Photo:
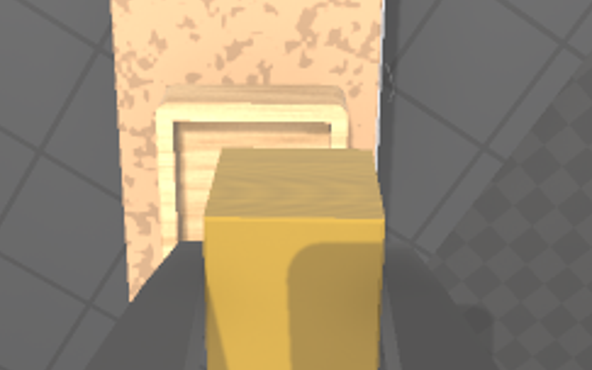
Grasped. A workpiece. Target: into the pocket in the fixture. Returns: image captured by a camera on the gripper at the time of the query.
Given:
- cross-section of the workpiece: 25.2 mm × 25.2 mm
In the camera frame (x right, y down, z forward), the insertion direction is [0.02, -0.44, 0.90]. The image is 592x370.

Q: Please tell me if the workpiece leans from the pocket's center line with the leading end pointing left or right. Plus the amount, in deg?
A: 1° right
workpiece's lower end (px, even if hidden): (295, 218)
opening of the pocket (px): (252, 196)
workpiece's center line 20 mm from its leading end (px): (294, 261)
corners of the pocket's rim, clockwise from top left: (172, 120), (330, 122), (327, 267), (178, 265)
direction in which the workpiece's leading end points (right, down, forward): [0.03, -0.41, 0.91]
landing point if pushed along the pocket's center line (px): (296, 198)
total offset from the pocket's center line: 8.0 mm
